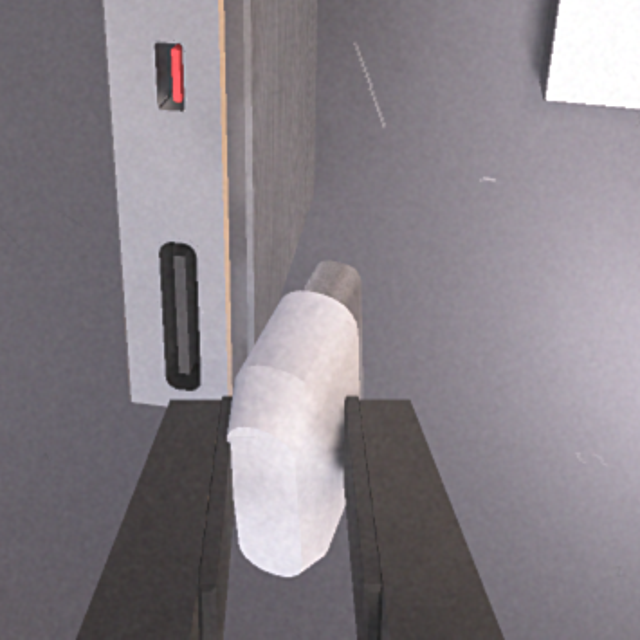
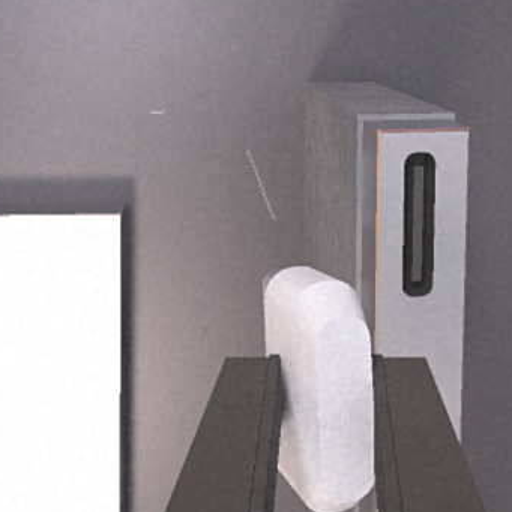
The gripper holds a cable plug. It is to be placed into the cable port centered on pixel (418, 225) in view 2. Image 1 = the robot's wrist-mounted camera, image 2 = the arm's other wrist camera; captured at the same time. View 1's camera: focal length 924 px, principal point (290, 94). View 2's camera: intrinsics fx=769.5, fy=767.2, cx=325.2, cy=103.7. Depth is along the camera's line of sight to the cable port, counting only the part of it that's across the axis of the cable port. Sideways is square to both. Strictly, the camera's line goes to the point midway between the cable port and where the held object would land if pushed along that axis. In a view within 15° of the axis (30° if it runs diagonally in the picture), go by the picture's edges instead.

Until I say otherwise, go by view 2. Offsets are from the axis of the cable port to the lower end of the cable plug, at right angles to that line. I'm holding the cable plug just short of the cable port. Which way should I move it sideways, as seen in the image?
Right.
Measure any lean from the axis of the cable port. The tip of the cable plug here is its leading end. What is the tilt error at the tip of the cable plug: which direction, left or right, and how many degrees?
Left, 15°
